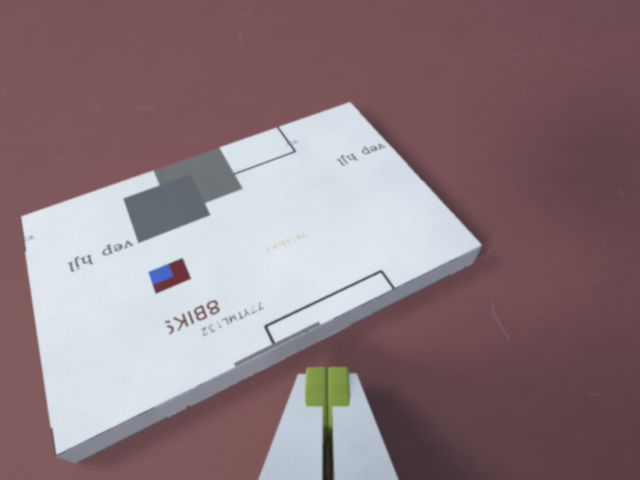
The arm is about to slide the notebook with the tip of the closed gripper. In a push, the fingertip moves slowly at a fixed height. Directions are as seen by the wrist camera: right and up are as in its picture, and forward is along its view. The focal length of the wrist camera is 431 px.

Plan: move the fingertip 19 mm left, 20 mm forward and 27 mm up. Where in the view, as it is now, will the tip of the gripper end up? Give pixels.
(270, 292)

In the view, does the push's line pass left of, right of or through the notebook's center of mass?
Through it

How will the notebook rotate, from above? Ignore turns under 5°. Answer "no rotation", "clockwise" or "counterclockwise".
no rotation

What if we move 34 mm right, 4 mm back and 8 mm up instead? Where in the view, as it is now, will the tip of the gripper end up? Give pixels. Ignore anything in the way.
(446, 367)
